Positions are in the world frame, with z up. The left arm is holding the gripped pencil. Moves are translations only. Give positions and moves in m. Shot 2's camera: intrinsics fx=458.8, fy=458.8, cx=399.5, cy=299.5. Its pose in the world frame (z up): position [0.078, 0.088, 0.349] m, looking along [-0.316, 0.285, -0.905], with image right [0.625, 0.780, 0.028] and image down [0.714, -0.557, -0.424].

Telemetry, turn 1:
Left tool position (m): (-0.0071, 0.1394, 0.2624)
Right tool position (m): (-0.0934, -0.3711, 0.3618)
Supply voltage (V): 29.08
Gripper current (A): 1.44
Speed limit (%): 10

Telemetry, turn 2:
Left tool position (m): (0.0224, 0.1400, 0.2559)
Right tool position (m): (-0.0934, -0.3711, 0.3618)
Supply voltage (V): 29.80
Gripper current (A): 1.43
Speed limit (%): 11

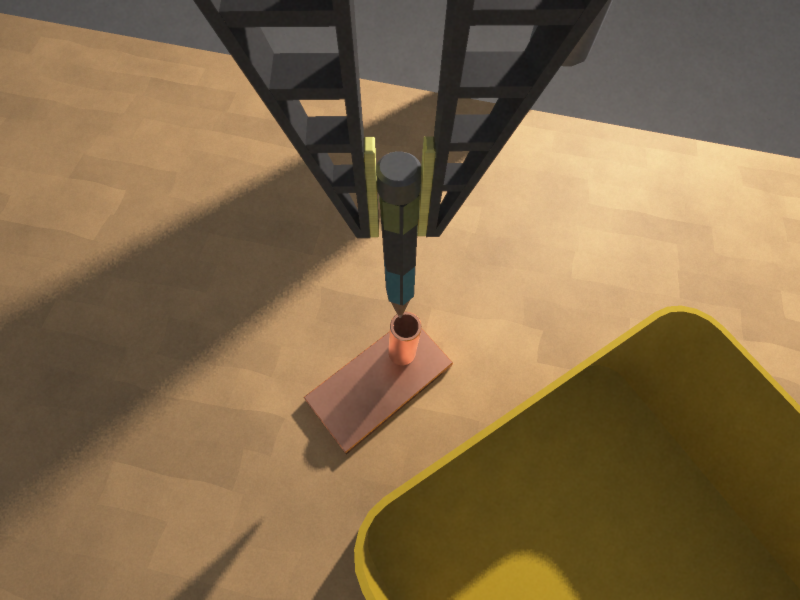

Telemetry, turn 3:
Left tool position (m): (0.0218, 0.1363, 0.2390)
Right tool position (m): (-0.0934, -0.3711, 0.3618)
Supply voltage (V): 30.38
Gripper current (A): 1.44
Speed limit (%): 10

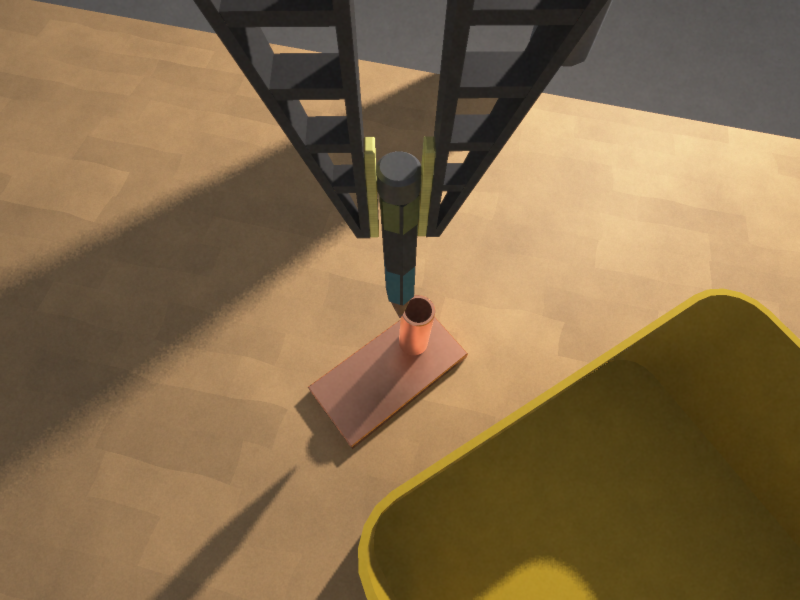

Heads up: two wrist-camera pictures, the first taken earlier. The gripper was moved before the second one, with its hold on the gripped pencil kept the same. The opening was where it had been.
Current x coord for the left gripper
0.0218 m

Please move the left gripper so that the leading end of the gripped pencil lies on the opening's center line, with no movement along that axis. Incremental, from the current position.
(0.0014, 0.0089, 0.0000)
